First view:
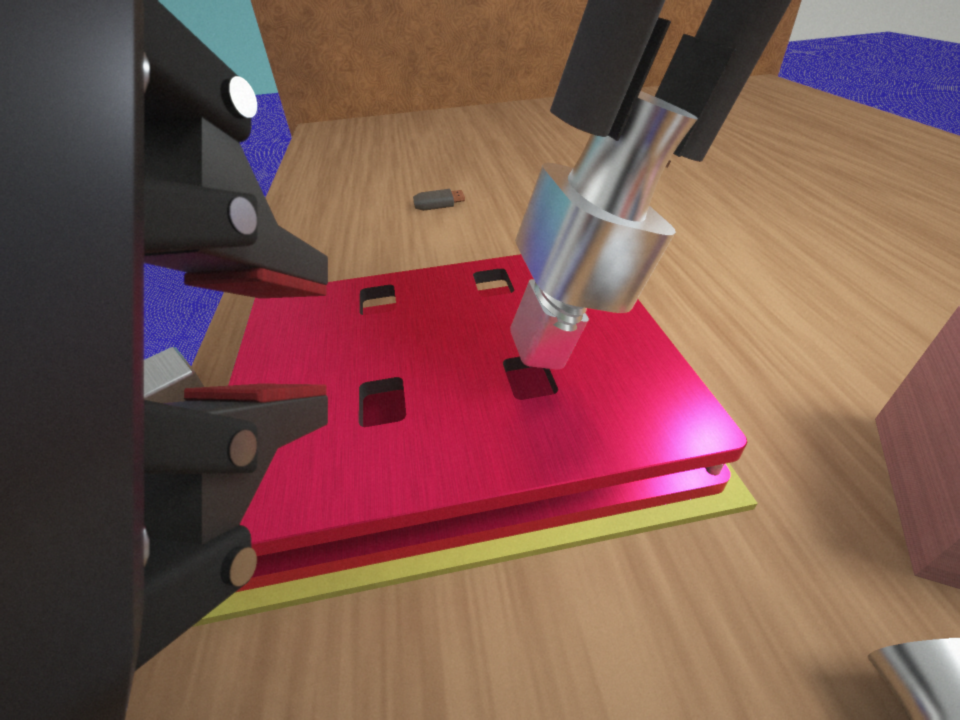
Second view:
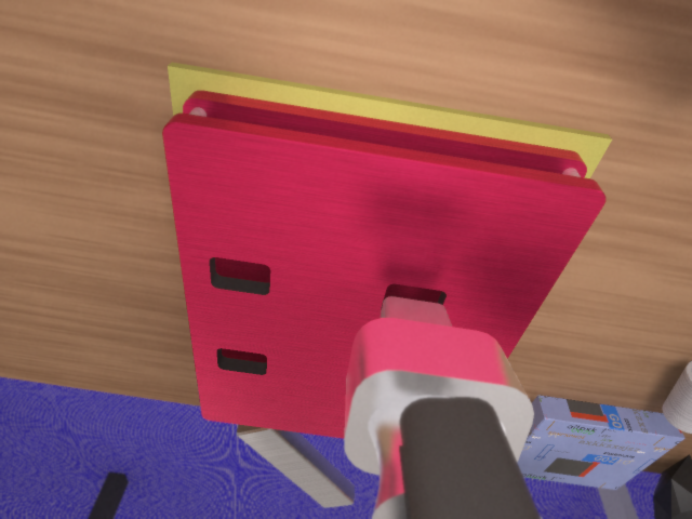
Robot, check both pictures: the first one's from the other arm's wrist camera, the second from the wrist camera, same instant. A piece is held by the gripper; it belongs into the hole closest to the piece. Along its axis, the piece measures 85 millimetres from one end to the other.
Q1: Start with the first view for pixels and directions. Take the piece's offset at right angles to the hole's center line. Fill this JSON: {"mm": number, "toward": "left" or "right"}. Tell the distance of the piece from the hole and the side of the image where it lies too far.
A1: {"mm": 2.0, "toward": "right"}
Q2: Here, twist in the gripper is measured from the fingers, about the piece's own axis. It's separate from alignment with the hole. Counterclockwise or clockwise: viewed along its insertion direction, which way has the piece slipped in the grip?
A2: It has slipped clockwise in the grip.
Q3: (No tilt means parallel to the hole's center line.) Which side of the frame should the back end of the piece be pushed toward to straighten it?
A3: Left
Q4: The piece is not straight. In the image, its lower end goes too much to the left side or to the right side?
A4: left
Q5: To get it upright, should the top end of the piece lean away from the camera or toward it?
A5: toward
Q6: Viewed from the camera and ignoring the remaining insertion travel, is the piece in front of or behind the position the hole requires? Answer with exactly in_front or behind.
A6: behind
